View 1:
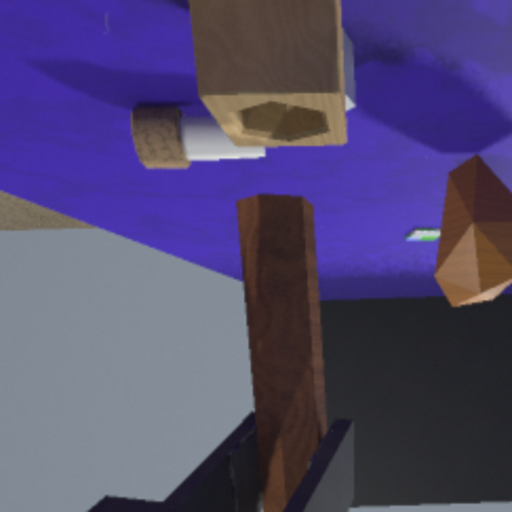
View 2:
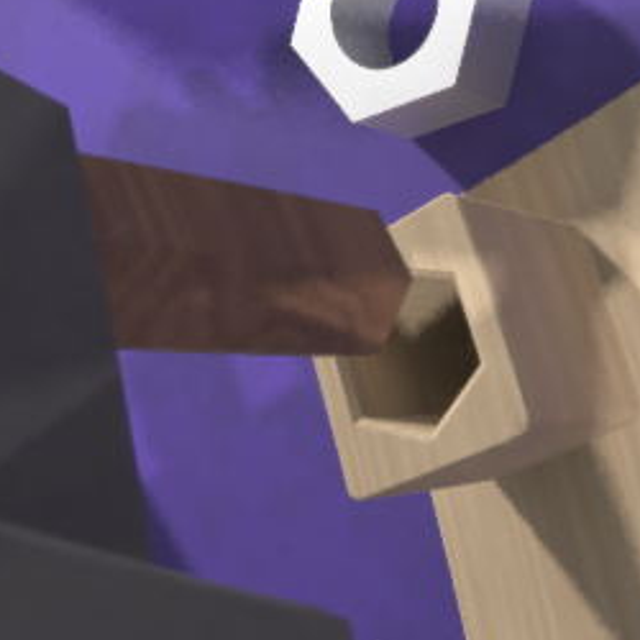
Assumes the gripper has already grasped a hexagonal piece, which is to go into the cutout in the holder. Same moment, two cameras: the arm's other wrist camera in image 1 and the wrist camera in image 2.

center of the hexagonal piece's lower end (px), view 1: [275, 202]
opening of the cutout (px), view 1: [281, 123]
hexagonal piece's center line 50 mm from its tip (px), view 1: [291, 420]
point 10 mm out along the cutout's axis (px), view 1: [284, 174]
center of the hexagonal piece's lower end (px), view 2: [345, 285]
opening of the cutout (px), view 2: [404, 351]
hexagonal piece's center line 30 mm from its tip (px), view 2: [157, 264]
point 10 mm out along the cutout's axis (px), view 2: [358, 350]
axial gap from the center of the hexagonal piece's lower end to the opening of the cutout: 14.2 mm
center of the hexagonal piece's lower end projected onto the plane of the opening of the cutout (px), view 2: [411, 292]
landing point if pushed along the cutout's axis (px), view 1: [270, 133]

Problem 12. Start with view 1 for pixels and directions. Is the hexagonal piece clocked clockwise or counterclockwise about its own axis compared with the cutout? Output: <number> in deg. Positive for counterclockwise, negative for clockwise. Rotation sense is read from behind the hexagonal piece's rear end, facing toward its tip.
10

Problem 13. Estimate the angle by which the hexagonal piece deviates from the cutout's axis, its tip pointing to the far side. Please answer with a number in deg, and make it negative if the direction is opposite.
0

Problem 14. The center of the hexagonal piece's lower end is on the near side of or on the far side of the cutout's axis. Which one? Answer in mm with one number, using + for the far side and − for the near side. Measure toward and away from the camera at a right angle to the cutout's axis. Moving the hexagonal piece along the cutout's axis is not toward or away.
6.5

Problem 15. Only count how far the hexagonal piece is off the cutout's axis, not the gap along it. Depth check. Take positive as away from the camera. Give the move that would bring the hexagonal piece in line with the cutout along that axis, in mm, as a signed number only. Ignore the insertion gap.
-6.5

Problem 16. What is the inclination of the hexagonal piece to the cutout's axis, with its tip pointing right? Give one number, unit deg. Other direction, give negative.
0
